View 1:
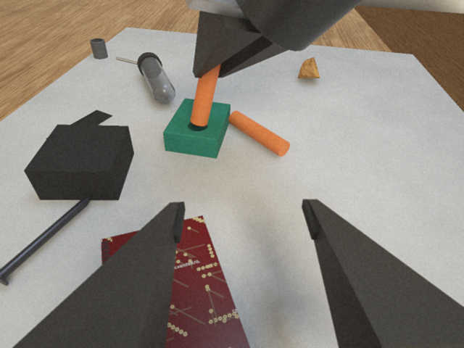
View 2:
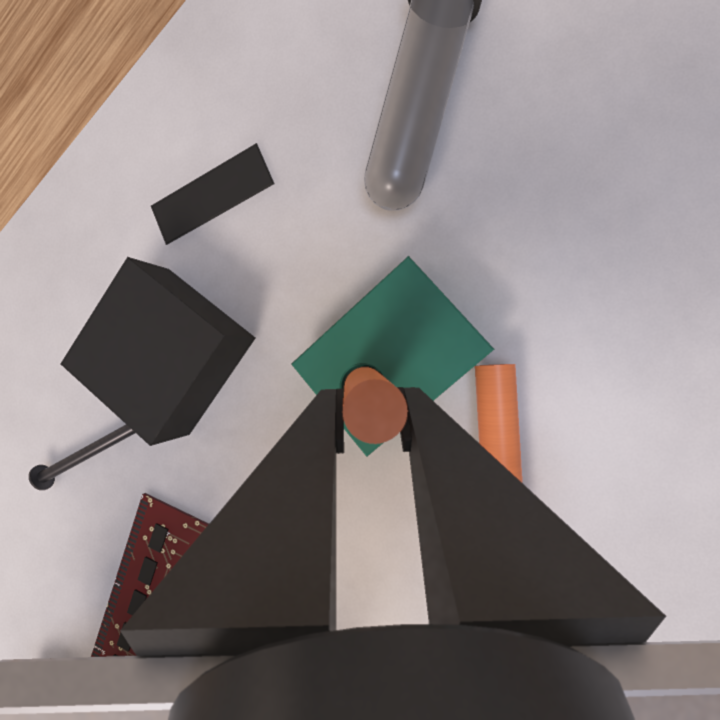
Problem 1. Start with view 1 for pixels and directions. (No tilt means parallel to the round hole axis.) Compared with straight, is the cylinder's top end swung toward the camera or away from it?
The top end is swung away from the camera.
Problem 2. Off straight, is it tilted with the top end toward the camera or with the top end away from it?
Top away
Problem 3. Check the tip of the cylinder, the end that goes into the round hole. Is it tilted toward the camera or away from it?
Toward the camera
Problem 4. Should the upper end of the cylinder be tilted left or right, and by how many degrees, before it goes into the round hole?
Left, 12 degrees
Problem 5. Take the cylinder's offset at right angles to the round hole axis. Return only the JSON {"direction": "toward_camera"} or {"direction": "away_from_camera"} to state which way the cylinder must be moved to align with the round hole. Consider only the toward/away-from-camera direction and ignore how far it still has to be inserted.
{"direction": "toward_camera"}
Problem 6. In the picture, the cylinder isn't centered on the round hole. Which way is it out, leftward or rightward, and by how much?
Rightward, 1 mm
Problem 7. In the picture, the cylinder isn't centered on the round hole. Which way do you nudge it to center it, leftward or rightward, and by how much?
Leftward, 1 mm
